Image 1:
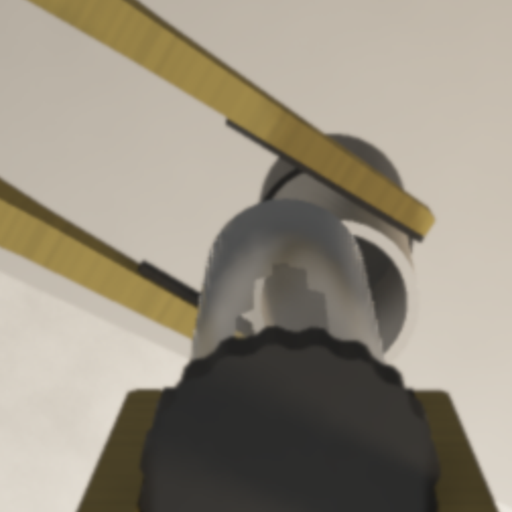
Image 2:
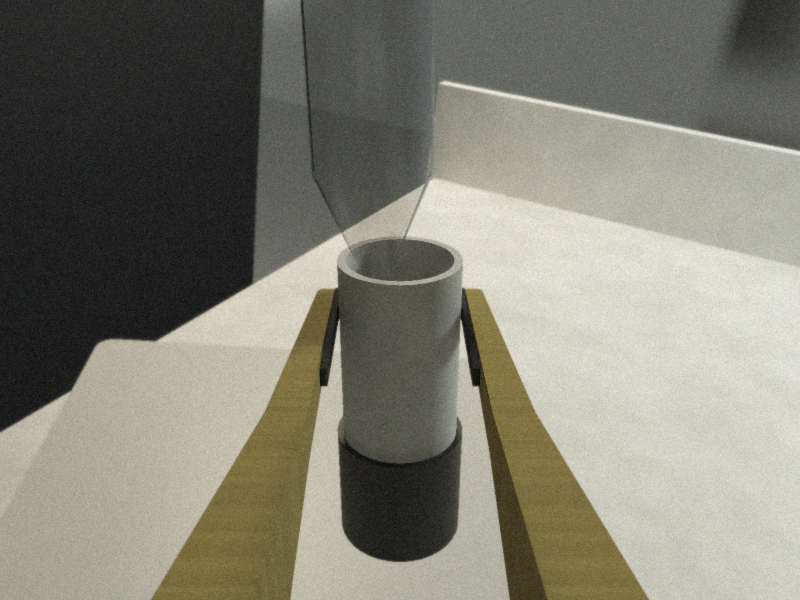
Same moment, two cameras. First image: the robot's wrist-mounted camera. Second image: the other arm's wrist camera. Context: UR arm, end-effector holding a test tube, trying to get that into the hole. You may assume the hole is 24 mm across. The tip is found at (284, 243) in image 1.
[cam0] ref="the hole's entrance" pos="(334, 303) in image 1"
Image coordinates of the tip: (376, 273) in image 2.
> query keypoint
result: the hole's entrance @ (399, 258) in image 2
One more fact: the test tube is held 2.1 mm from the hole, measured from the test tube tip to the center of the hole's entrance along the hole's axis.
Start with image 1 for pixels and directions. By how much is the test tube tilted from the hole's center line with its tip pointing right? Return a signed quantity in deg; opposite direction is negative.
-2
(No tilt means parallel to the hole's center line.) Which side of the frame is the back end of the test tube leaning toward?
Right
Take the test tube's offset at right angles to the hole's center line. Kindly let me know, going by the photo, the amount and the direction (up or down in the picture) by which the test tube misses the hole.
Up, 10.6 mm
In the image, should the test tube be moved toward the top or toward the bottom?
Bottom
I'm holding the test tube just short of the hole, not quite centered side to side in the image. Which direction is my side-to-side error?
Leftward.
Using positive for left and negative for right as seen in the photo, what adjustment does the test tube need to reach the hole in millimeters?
-8.1 mm
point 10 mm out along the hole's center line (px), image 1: (334, 321)
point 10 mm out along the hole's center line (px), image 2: (399, 215)
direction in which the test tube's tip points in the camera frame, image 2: [0.02, 0.91, 0.41]
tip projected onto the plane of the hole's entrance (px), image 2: (376, 282)
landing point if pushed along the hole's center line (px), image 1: (284, 239)
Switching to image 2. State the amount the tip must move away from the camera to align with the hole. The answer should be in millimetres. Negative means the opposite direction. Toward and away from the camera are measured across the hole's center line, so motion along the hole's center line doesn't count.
12.4
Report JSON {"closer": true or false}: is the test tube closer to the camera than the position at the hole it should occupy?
{"closer": true}
